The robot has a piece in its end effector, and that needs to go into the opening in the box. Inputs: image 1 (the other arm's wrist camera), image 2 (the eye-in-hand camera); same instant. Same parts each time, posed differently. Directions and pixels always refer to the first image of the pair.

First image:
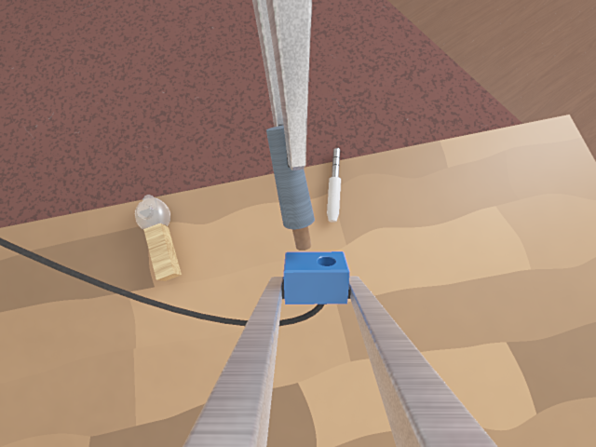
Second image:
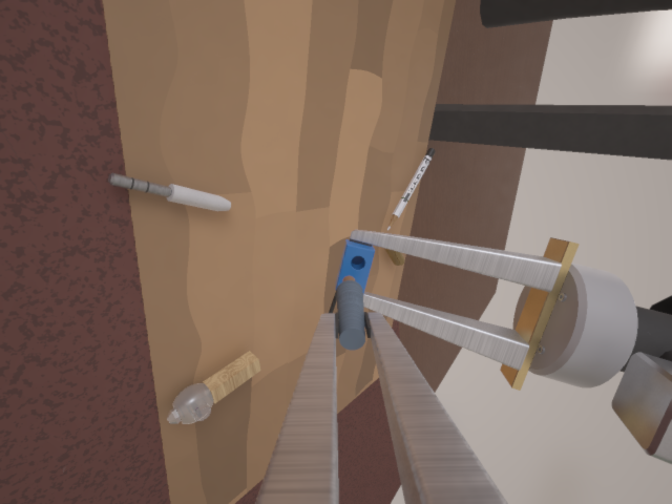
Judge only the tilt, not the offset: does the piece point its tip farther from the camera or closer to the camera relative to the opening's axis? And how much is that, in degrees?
Farther, 3 degrees
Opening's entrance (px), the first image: (326, 260)
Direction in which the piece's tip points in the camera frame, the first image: [0.18, 0.88, 0.44]

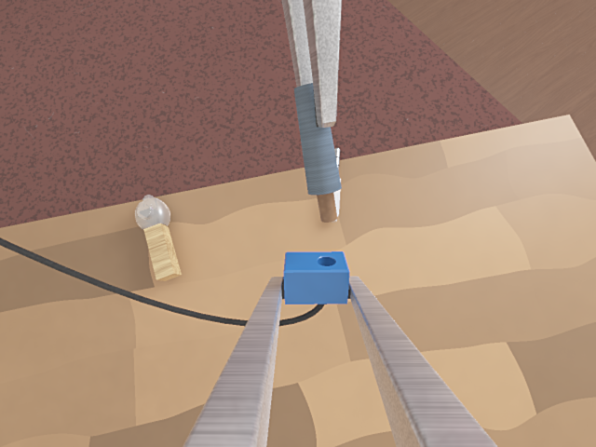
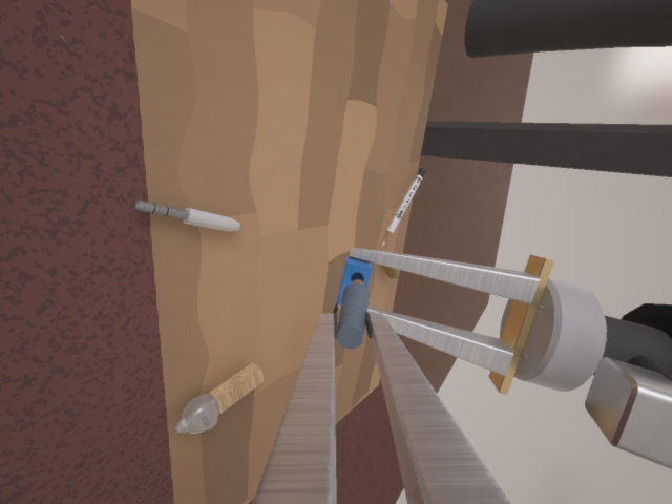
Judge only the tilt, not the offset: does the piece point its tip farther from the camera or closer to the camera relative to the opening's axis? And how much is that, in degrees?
Closer, 5 degrees
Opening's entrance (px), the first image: (326, 260)
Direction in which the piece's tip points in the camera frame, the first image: [0.19, 0.93, 0.31]

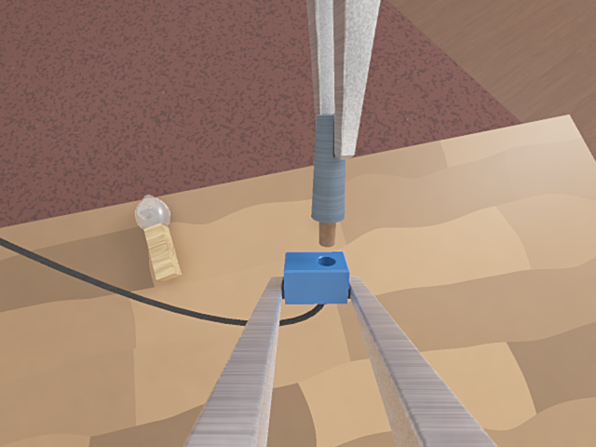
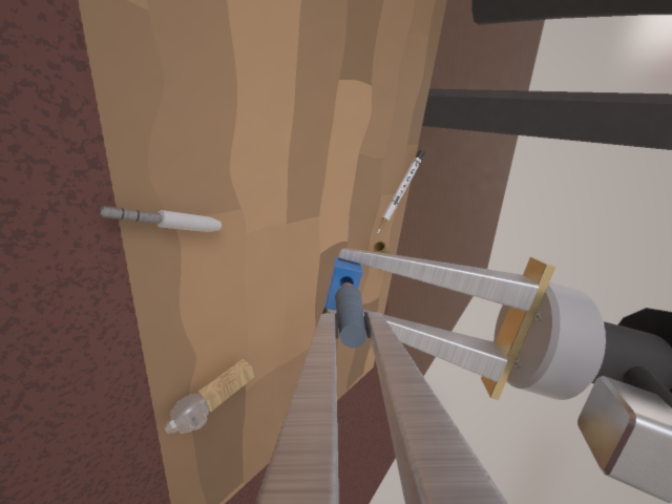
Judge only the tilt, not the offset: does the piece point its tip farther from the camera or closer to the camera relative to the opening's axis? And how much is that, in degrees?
0 degrees
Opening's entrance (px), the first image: (326, 260)
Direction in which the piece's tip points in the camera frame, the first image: [0.02, 0.91, 0.41]

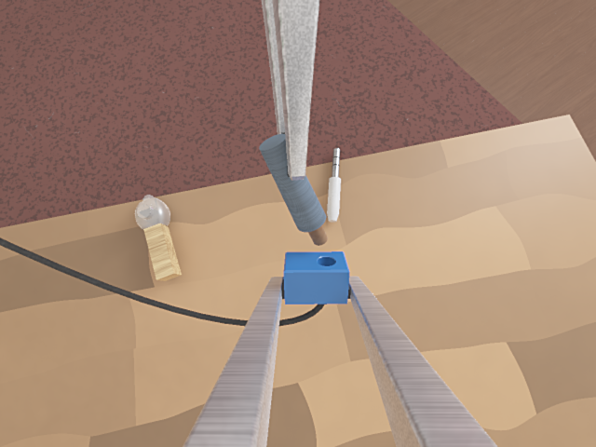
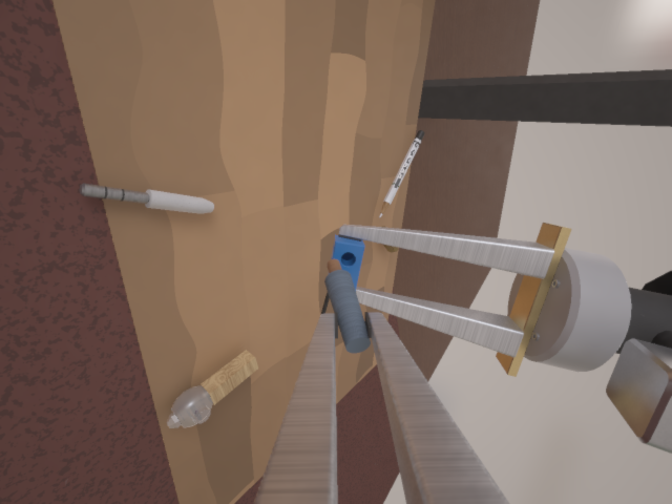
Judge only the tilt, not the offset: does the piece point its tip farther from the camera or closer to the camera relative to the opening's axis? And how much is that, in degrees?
Farther, 18 degrees
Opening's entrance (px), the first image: (326, 260)
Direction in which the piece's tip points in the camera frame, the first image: [0.39, 0.70, 0.60]

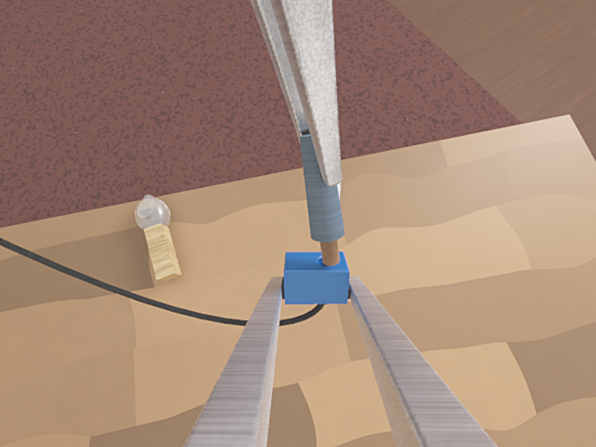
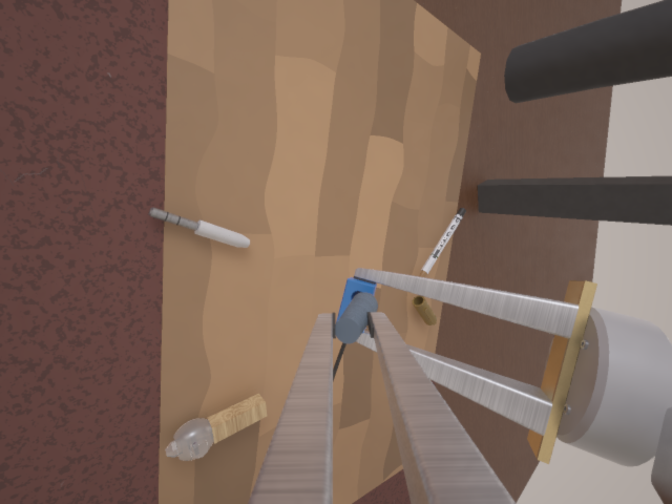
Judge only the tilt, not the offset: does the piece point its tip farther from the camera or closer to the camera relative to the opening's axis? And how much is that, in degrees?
Closer, 2 degrees
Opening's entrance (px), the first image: (326, 260)
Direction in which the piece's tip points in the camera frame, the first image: [0.17, 0.92, 0.36]

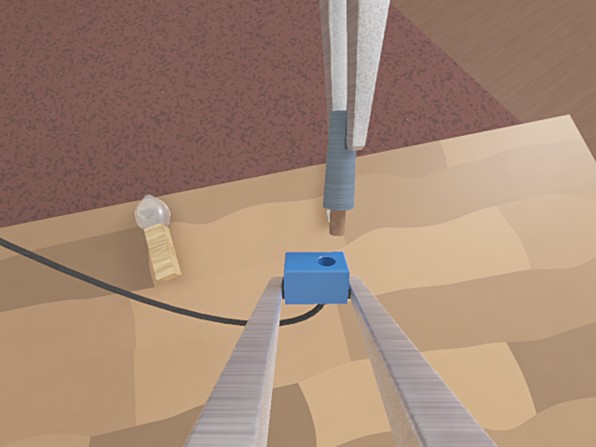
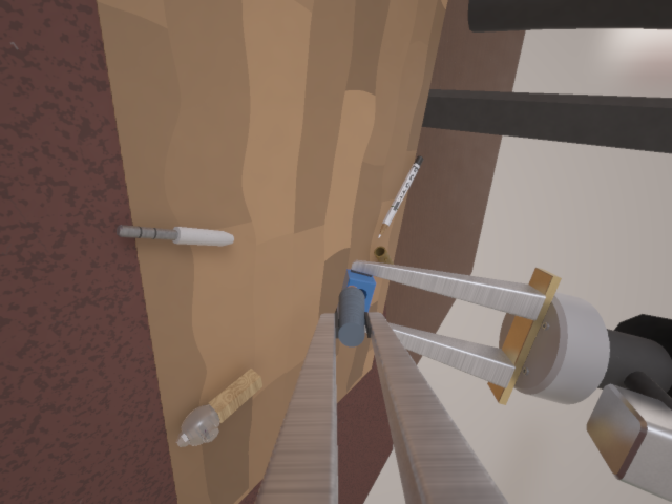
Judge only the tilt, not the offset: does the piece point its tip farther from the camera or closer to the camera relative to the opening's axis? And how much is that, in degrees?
Closer, 7 degrees
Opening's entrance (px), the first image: (326, 260)
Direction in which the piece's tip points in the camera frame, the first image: [-0.01, 0.95, 0.31]
